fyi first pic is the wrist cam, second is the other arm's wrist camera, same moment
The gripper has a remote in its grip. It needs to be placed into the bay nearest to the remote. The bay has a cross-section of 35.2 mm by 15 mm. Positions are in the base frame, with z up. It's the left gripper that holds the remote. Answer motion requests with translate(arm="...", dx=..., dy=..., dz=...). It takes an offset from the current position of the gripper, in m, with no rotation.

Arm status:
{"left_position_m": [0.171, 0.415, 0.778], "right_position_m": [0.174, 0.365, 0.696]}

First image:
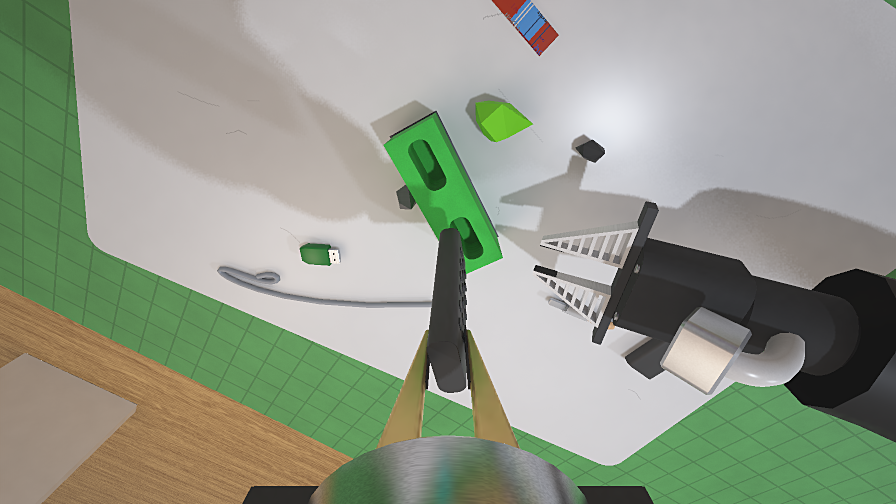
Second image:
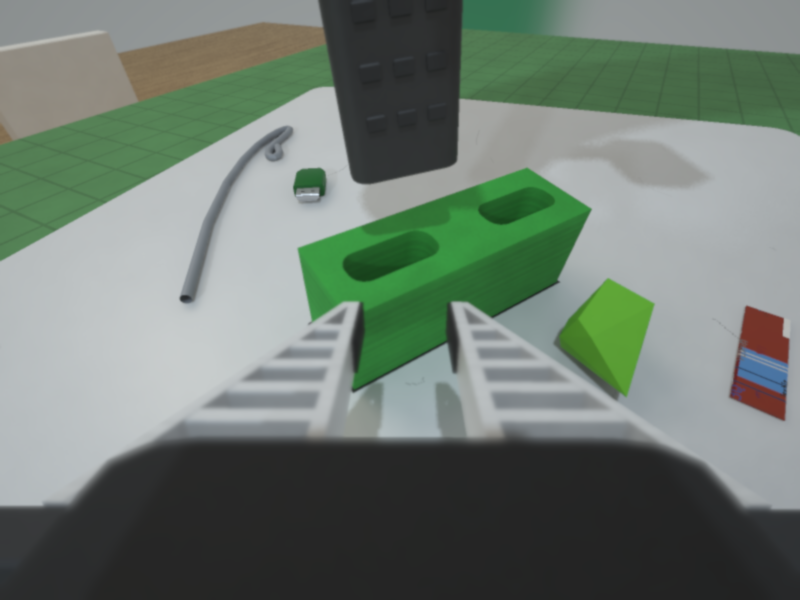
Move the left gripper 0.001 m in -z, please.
translate(arm="left", dx=0.000, dy=0.000, dz=-0.001)
